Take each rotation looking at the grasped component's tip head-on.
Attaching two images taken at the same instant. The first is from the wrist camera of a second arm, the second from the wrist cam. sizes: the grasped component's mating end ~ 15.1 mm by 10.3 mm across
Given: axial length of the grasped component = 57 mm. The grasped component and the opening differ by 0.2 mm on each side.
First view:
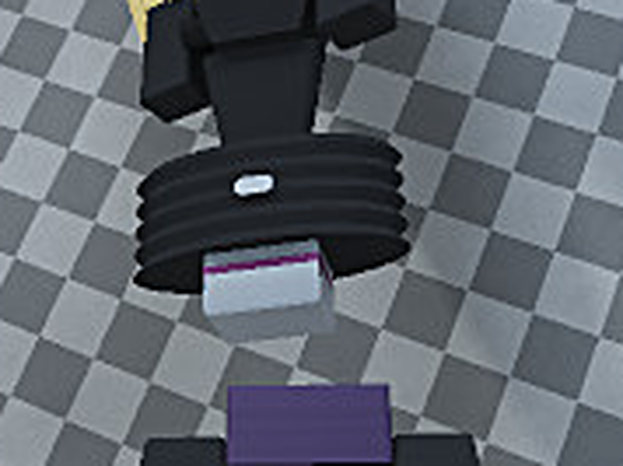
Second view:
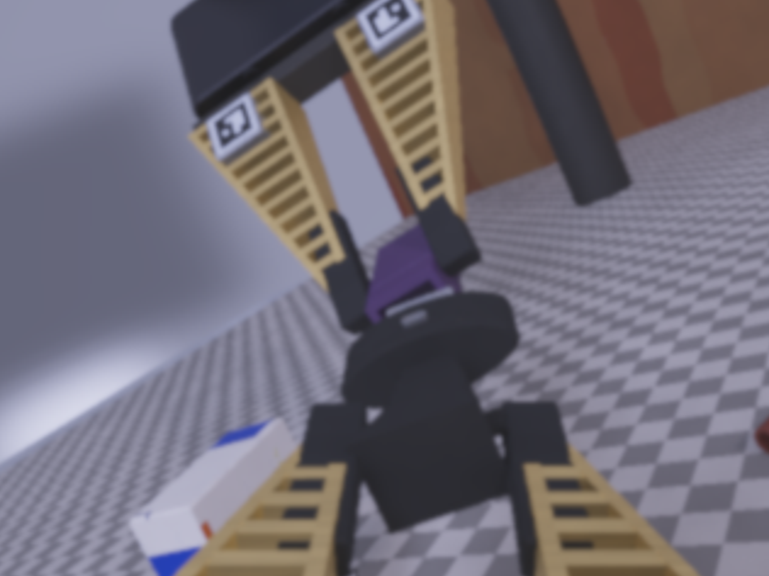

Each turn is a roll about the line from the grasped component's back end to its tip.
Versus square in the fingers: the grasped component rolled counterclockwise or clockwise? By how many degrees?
21.3° clockwise

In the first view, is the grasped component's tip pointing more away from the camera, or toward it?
toward

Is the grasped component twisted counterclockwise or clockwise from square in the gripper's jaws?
clockwise
